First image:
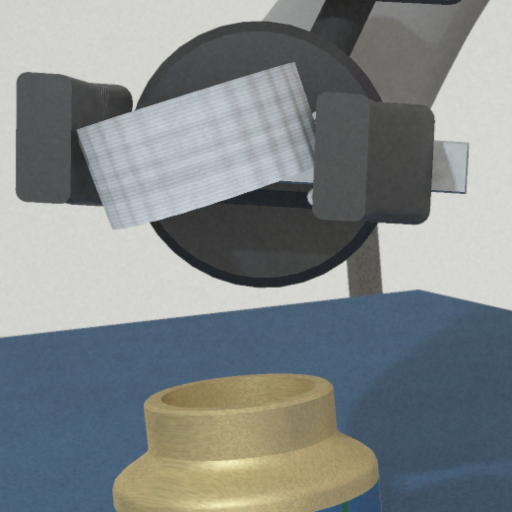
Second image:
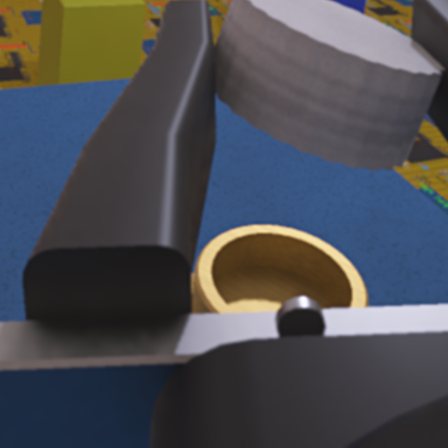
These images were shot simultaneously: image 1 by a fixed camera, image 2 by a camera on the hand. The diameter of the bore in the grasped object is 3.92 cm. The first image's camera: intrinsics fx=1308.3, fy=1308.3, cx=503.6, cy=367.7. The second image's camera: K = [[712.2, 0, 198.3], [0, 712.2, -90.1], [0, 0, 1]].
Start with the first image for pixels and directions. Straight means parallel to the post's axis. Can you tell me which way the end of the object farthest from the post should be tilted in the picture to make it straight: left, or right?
Right

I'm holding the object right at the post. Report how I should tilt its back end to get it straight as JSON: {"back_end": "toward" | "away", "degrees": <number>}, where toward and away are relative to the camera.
{"back_end": "away", "degrees": 2}

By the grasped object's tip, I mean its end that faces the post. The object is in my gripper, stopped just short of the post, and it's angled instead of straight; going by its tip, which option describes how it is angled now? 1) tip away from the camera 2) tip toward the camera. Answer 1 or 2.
1
